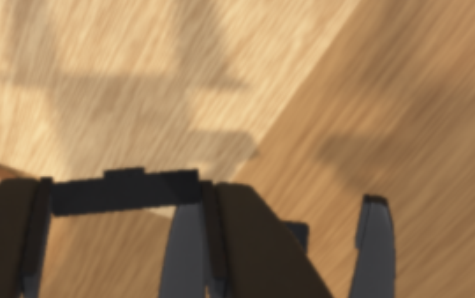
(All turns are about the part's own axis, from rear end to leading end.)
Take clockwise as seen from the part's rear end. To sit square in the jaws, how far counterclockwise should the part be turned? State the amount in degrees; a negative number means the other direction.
-6.9
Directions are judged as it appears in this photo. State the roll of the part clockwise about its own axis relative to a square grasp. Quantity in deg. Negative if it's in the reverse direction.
-6.9
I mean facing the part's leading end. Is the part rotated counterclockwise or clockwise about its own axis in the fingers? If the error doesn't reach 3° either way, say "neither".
clockwise
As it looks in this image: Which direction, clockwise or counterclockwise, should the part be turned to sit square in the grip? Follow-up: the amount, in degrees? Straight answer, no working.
clockwise, 6.9°
